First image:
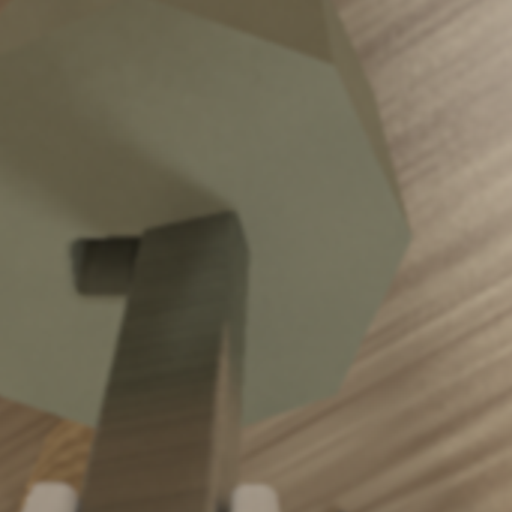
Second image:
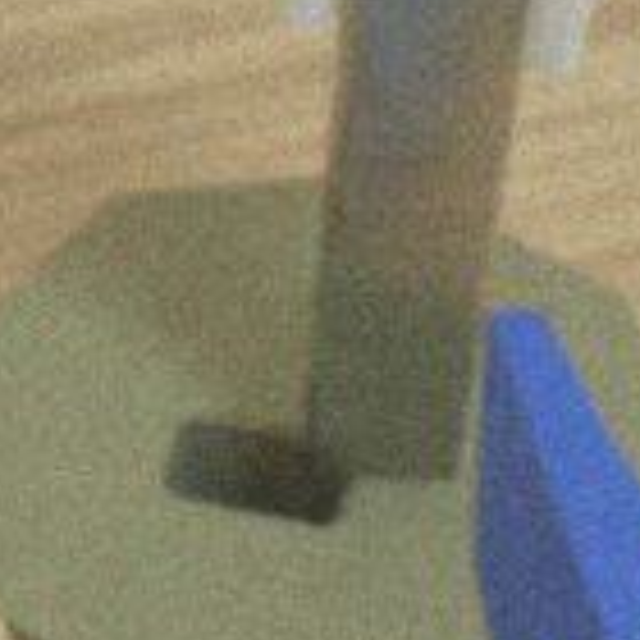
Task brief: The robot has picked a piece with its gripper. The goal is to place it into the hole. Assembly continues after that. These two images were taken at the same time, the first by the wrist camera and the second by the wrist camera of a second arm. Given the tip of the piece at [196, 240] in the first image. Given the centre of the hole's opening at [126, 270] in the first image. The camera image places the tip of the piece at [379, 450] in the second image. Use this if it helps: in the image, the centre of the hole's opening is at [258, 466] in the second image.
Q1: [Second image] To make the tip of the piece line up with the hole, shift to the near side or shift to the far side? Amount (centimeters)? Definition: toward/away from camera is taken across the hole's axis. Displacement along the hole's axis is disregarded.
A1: near side, 0.38 cm
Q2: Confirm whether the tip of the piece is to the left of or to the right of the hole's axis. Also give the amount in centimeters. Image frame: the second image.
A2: right, 1.14 cm
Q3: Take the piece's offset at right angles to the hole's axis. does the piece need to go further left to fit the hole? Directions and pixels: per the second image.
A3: yes
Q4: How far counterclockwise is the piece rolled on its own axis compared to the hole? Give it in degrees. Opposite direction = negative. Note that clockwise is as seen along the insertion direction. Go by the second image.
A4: 13
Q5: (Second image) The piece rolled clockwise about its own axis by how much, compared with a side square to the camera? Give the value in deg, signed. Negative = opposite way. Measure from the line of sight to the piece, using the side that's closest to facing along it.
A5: -7
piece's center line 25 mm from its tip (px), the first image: [182, 336]
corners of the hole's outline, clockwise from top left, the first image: [68, 240], [180, 238], [184, 299], [74, 300]
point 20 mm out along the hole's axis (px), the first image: [109, 346]
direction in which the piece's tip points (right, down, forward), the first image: [0.10, -0.33, 0.94]
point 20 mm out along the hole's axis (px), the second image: [272, 329]
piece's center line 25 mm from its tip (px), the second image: [401, 274]
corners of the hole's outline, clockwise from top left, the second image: [185, 409], [355, 445], [334, 525], [160, 488]
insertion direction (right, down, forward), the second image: [-0.01, 0.64, 0.76]
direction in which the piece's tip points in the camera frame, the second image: [0.01, 0.65, 0.76]
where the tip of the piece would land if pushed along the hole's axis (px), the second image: [379, 451]
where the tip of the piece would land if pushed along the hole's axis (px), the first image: [196, 240]
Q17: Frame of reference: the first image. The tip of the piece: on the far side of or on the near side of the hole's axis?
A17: near side
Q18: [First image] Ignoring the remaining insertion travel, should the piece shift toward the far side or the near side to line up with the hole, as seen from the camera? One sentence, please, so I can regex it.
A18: It should shift toward the far side.
